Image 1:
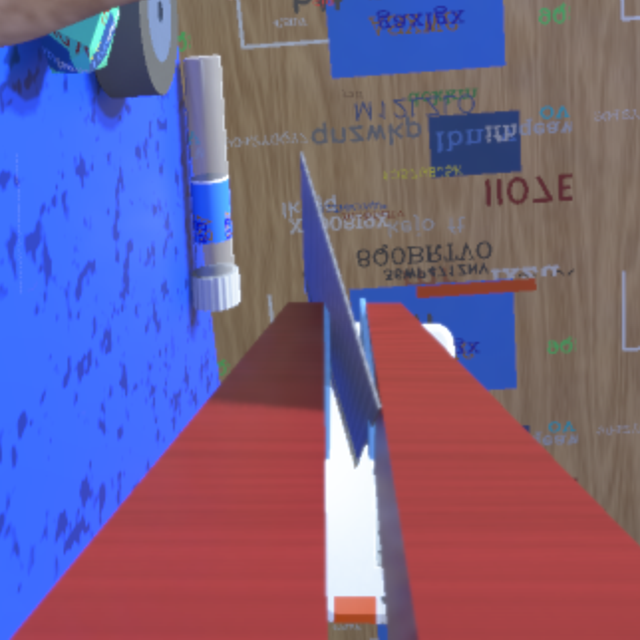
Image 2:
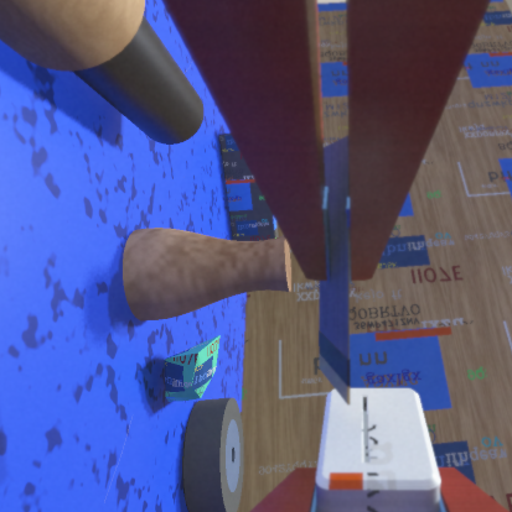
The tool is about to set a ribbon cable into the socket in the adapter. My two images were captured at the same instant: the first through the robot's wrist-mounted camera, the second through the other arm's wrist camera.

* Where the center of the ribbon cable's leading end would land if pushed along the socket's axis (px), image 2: (333, 400)
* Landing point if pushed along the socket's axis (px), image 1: (328, 375)

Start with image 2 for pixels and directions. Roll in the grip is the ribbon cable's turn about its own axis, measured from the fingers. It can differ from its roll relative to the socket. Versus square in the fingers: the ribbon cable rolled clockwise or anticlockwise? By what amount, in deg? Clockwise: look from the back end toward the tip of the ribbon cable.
17.6° anticlockwise
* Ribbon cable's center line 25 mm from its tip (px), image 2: (332, 280)

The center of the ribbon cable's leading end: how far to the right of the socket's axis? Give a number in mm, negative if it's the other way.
-7

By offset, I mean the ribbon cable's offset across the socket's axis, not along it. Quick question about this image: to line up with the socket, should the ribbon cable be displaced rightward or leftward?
It should be displaced rightward.
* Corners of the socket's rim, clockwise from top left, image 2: (362, 396), (366, 396), (368, 461), (363, 461)

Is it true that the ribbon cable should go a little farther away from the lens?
No

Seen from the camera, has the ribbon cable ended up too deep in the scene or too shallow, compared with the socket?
Too deep
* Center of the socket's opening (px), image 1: (376, 456)
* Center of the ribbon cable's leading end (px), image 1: (329, 372)
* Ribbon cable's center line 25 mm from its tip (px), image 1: (331, 337)
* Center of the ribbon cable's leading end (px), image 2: (332, 384)
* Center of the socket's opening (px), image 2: (365, 424)
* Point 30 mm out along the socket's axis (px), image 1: (391, 457)
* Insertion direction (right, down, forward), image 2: [0.00, 0.99, 0.16]
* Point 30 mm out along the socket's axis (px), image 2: (365, 291)

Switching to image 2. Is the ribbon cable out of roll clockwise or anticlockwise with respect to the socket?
Anticlockwise

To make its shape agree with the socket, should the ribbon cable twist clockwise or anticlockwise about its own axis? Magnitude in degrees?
17.6° clockwise

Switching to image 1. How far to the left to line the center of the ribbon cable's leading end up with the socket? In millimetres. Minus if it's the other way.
-8

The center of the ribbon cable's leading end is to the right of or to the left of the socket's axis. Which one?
Left
